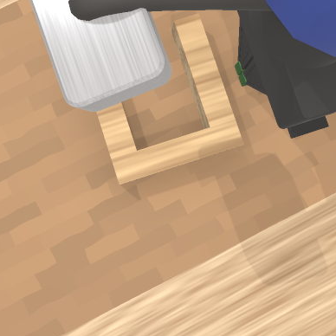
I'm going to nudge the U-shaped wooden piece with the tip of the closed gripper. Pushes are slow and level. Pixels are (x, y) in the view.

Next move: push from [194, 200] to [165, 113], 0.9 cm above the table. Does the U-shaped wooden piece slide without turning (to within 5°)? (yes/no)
yes

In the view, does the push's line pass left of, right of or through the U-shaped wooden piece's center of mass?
Through it

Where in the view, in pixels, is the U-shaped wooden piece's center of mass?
[162, 111]

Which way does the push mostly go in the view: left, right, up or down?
up
